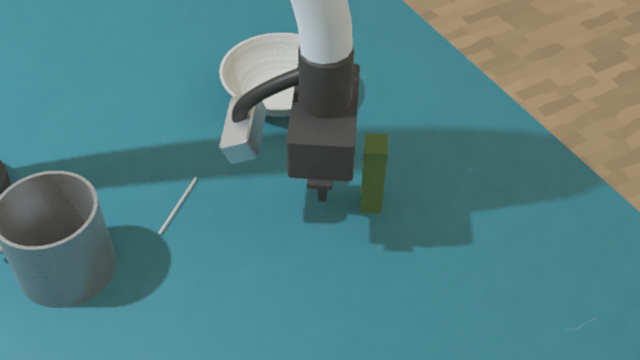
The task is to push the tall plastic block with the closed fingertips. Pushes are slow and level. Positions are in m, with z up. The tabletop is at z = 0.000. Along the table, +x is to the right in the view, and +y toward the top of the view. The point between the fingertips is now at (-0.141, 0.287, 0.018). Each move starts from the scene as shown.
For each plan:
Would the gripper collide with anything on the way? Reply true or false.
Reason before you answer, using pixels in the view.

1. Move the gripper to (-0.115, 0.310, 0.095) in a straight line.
Path of the gripper's tip: (322, 196) to (352, 123)
Height above the table: 0.018 m to 0.095 m
Nothing is in the way.
Answer: false

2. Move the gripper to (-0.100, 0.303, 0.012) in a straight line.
Path of the gripper's tip: (322, 196) to (363, 189)
Height above the table: 0.018 m to 0.012 m
After 0.032 m, a finger hits the tall plastic block at (365, 140).
Answer: true

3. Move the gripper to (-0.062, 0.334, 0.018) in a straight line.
Path of the gripper's tip: (322, 196) to (400, 162)
Height above the table: 0.018 m to 0.018 m
After 0.036 m, a finger hits the tall plastic block at (365, 135).
Answer: true

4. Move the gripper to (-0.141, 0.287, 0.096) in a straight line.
Path of the gripper's tip: (322, 196) to (324, 139)
Height above the table: 0.018 m to 0.096 m
Nothing is in the way.
Answer: false

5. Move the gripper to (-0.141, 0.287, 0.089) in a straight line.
Path of the gripper's tip: (322, 196) to (324, 144)
Height above the table: 0.018 m to 0.089 m
Nothing is in the way.
Answer: false
